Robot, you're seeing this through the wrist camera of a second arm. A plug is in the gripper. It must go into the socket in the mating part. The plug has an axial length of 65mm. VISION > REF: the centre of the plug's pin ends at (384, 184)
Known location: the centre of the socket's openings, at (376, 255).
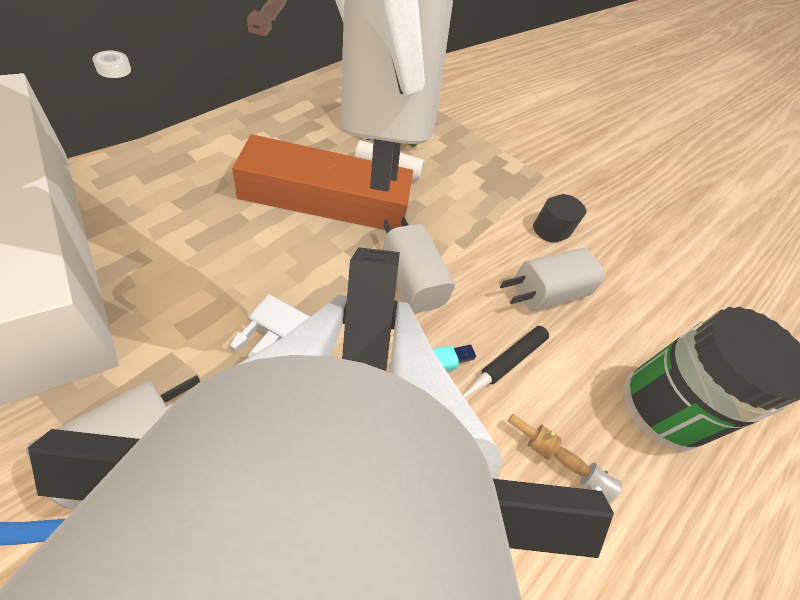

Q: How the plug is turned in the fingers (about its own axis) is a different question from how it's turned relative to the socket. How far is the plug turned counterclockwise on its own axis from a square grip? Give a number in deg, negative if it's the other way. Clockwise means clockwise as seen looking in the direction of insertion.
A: -29.5
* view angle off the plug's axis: 72.6°
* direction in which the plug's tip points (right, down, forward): [-0.11, 0.84, 0.53]
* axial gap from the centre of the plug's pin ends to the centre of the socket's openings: 24.0 mm
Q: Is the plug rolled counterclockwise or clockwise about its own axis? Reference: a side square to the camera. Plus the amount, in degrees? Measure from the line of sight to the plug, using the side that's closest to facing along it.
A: clockwise, 11.3°
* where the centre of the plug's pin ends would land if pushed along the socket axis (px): (377, 253)
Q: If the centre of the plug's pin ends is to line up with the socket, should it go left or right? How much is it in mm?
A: left, 0.1 mm
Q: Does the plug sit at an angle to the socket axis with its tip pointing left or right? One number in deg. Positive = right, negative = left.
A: 0.5
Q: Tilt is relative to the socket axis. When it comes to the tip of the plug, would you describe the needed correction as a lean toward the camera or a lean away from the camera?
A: Toward
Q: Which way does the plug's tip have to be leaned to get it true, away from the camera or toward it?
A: Toward
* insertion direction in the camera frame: [-0.11, 0.95, 0.29]
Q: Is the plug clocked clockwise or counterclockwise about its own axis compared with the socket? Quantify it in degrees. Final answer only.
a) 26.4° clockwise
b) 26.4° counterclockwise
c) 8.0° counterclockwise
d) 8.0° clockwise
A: d
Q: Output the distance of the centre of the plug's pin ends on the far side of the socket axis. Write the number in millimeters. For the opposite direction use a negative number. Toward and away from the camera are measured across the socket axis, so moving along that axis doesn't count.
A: 4.8
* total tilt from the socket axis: 14.6°
